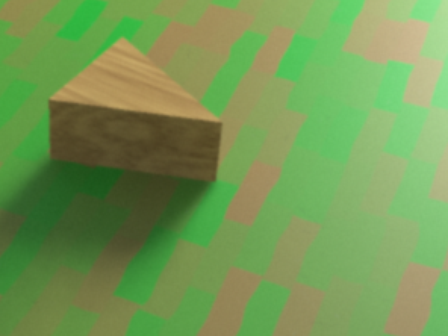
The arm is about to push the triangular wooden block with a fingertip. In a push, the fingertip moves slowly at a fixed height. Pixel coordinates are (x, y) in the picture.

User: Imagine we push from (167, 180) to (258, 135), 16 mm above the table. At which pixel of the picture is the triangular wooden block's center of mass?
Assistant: (129, 114)

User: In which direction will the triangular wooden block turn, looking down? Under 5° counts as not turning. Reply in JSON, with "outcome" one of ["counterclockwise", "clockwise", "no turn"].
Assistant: {"outcome": "counterclockwise"}
